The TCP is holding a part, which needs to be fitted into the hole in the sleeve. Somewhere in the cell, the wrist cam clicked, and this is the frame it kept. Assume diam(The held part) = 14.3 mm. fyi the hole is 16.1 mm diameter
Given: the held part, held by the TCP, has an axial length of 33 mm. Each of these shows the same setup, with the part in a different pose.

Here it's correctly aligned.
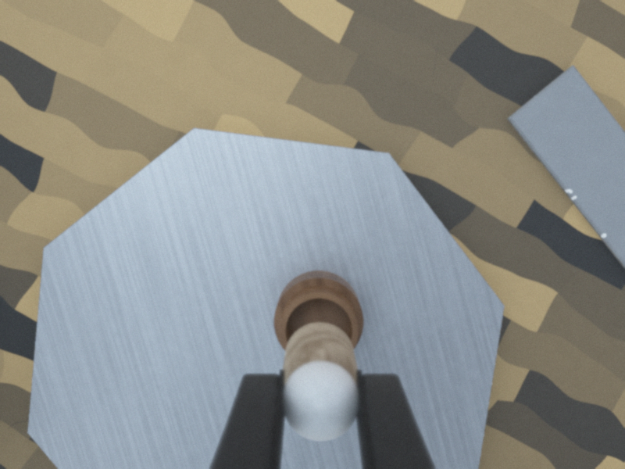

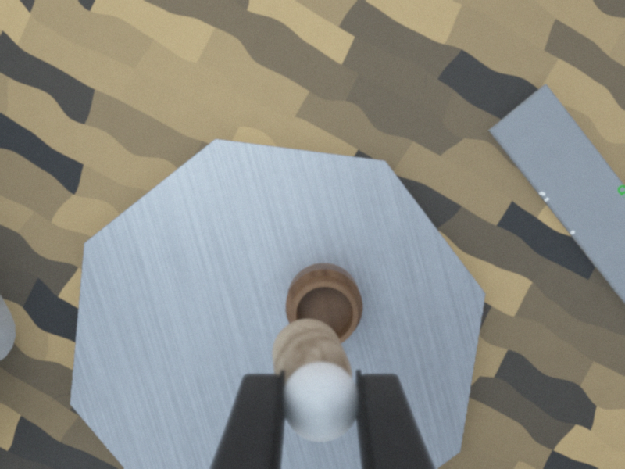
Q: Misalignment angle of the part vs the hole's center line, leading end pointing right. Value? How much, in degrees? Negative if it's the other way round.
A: -5.8
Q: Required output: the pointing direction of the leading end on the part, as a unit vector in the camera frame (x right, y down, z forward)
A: [-0.10, -0.13, 0.99]

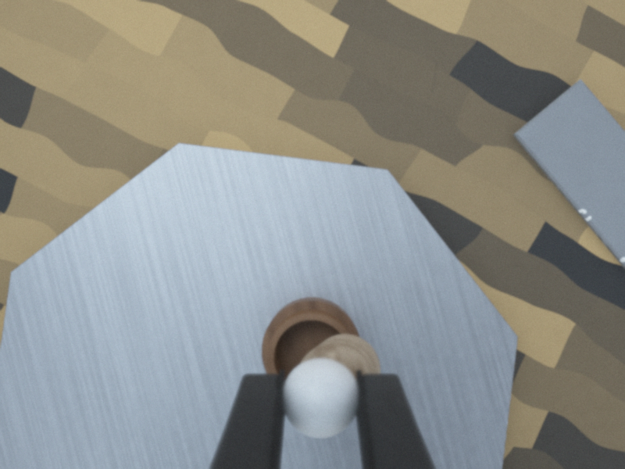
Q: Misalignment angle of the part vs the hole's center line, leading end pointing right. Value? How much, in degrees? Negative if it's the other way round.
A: 11.9
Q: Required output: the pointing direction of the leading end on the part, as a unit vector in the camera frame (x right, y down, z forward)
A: [0.21, 0.02, 0.98]

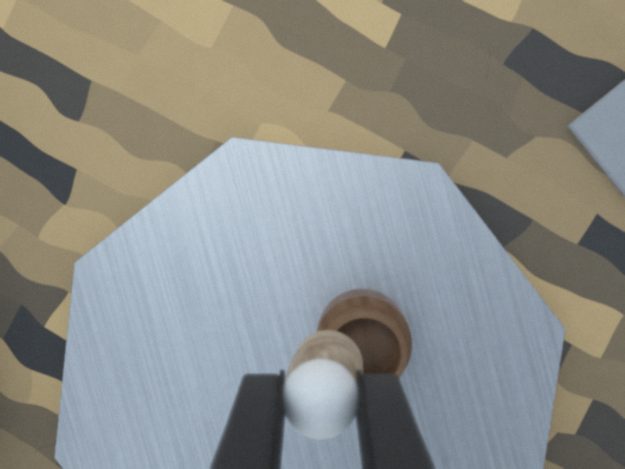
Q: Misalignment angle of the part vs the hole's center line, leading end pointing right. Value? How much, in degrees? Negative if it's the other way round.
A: 0.9
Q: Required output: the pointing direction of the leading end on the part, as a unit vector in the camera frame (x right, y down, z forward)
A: [0.07, -0.02, 1.00]
